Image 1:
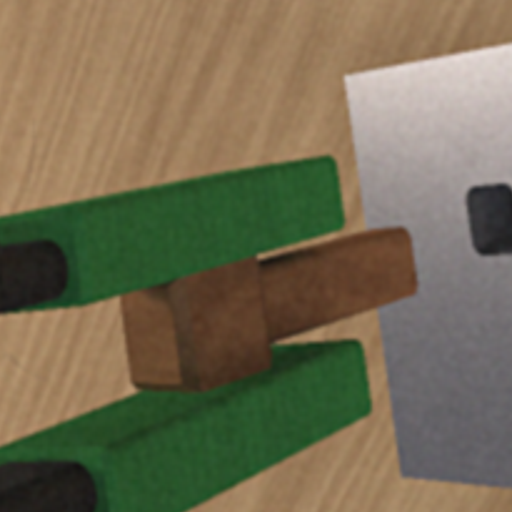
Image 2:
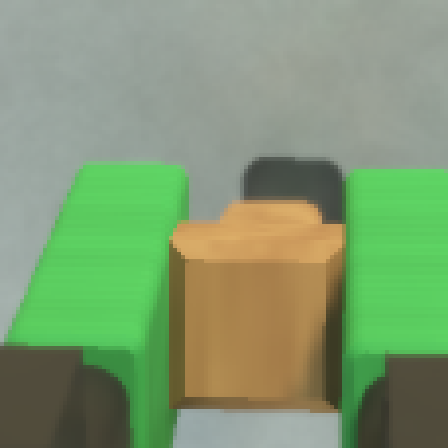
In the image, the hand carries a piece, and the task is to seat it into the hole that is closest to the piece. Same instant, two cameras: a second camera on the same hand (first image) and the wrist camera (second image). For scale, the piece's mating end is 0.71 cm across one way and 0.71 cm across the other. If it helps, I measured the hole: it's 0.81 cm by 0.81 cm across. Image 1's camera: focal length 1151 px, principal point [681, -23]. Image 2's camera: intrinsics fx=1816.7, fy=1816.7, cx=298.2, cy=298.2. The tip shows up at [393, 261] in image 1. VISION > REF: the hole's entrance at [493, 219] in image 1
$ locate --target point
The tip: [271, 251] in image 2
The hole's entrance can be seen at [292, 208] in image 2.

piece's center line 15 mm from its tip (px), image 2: [263, 291]
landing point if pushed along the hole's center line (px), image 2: [278, 214]
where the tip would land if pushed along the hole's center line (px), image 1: [498, 229]
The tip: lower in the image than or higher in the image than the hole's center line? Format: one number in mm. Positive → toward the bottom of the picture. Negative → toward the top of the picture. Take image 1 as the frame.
1.1
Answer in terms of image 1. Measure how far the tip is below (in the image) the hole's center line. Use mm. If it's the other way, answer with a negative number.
1.1
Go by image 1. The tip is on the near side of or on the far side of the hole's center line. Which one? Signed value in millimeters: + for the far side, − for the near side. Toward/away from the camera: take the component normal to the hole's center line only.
-0.3
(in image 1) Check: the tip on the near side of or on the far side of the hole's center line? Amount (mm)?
0.3 mm to the near side
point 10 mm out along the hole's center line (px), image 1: [429, 239]
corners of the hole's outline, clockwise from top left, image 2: [242, 156], [344, 159], [341, 260], [240, 257]
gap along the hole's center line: 15.8 mm
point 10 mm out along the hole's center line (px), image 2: [289, 230]
